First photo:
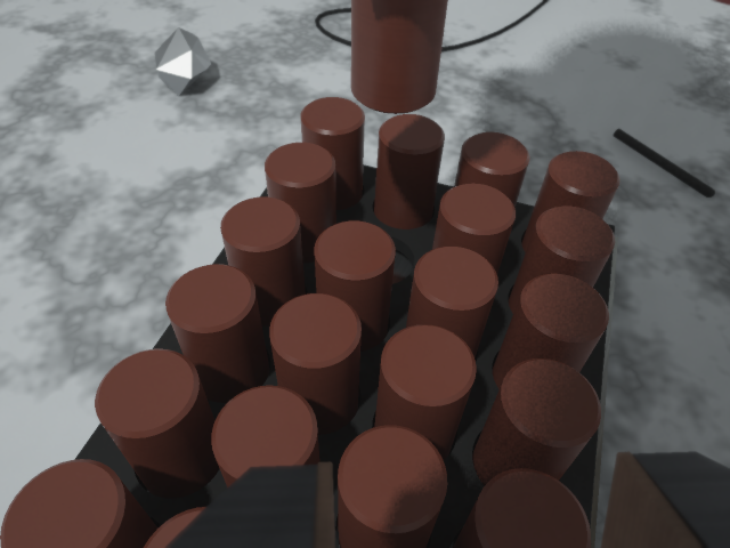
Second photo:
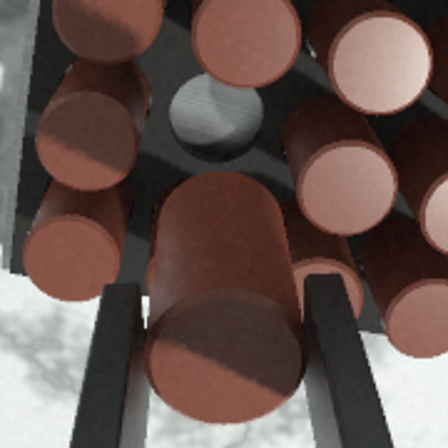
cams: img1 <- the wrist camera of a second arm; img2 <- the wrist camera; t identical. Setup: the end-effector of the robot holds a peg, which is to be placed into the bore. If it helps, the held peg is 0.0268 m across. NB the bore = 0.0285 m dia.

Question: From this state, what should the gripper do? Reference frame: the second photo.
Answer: It's lined up and straight, so push it straight in.
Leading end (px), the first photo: (393, 91)
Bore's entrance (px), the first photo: (380, 259)
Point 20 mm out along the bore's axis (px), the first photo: (383, 224)
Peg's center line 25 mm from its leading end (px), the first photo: (398, 12)
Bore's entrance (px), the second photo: (216, 118)
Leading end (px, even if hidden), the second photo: (220, 227)
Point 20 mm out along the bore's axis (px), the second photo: (217, 139)
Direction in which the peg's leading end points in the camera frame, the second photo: [0.02, -0.47, 0.88]
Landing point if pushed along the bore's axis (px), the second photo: (215, 118)
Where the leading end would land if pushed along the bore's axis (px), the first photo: (380, 258)
